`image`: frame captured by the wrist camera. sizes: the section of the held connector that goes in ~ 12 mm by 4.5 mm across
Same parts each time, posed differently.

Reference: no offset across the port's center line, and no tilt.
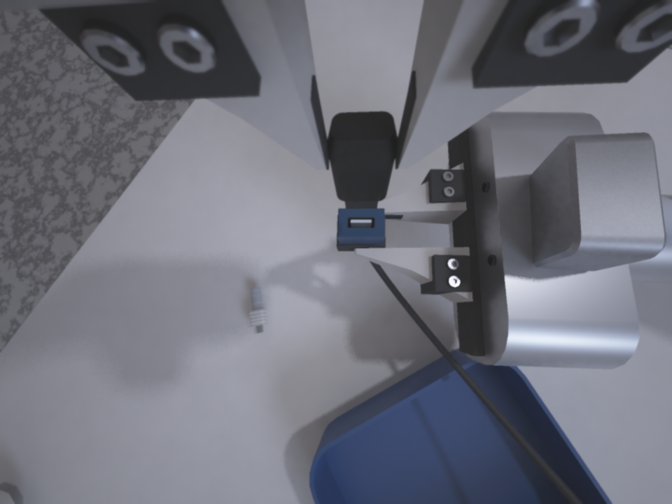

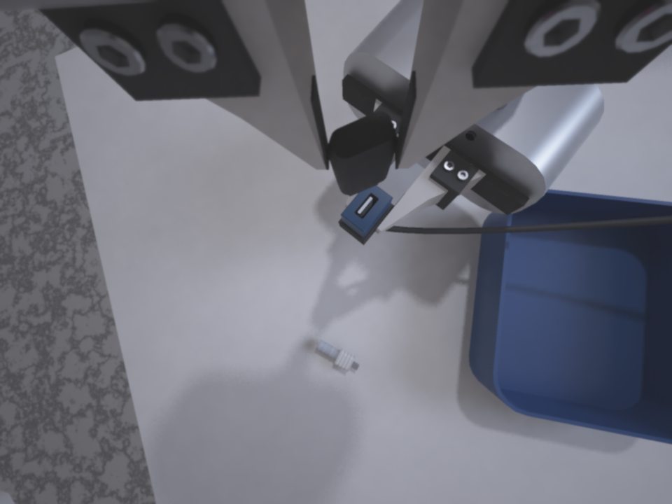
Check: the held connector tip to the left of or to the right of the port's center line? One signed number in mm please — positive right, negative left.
-2.4
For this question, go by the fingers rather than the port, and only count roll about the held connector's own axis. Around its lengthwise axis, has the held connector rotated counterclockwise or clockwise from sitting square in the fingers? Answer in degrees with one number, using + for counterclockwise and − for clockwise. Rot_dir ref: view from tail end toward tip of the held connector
23
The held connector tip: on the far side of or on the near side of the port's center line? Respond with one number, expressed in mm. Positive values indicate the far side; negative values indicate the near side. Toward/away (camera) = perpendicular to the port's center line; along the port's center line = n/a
0.2
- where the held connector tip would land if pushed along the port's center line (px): [361, 205]

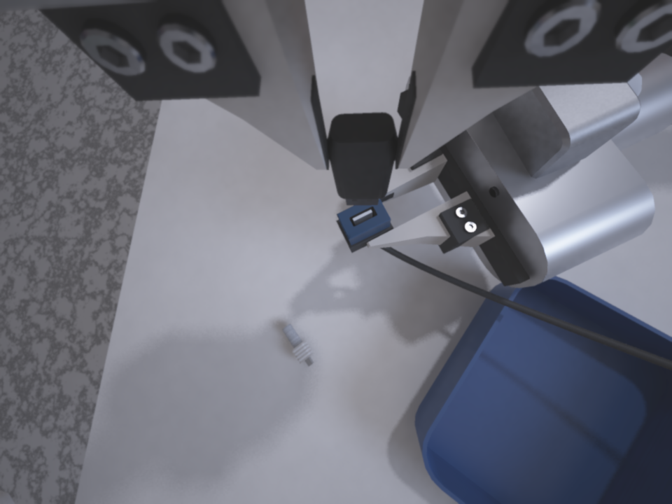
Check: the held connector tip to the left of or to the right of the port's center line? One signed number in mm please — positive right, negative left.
0.5
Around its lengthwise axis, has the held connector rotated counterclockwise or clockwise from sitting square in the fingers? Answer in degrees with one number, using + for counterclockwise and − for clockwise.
0
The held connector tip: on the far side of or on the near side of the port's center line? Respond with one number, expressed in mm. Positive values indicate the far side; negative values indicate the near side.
-1.6
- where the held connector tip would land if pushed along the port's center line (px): [364, 219]
